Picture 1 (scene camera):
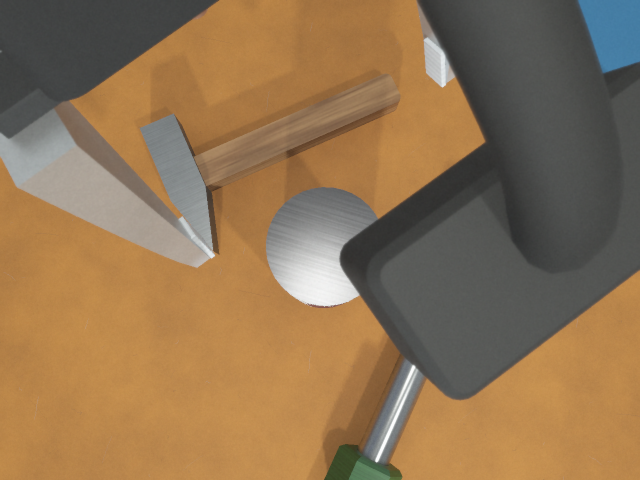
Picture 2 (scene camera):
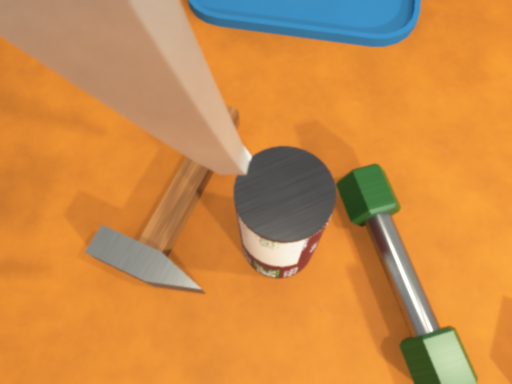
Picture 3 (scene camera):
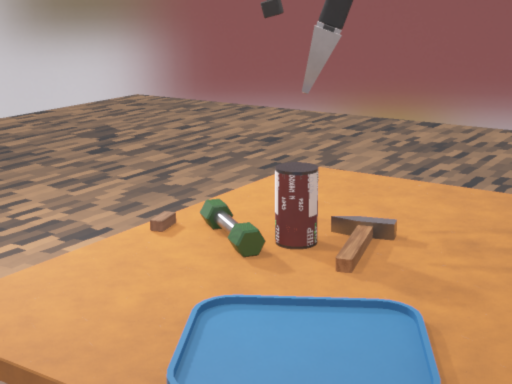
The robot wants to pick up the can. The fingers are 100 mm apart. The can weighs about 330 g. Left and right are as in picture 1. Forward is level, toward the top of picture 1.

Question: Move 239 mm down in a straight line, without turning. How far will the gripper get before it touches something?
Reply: About 218 mm
